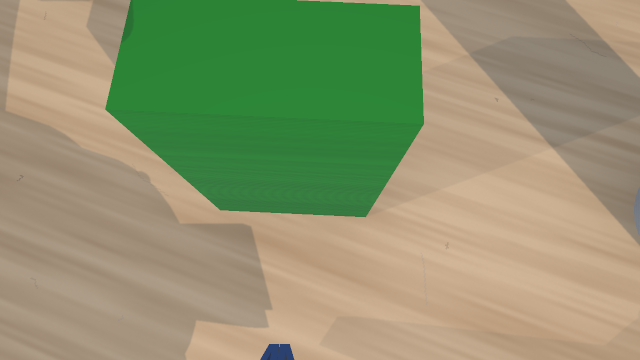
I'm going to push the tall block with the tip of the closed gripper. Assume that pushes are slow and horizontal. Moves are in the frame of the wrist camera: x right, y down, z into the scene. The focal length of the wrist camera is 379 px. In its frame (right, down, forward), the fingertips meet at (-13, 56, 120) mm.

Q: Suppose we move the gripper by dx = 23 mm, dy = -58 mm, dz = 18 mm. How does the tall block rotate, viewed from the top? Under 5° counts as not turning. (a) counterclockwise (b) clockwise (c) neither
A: a
